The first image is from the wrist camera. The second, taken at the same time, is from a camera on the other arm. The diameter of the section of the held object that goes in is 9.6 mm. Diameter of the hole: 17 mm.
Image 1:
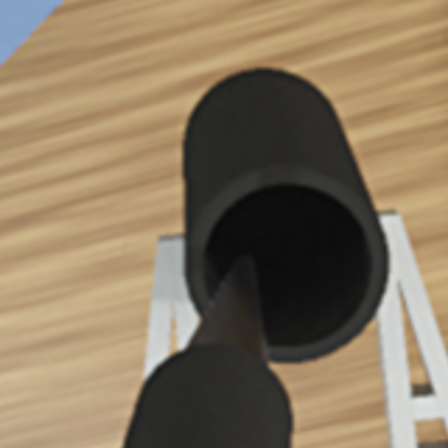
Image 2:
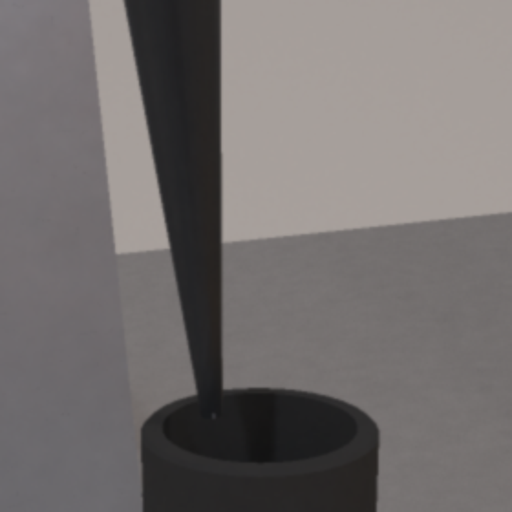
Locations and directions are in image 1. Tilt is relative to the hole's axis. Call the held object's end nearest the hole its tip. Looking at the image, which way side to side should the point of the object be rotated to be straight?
Left
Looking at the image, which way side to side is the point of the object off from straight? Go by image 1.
Right
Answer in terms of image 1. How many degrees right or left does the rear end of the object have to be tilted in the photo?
4.7° right.
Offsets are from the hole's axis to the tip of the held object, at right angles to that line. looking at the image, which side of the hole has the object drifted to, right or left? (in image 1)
left
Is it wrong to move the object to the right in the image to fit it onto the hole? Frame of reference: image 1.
No
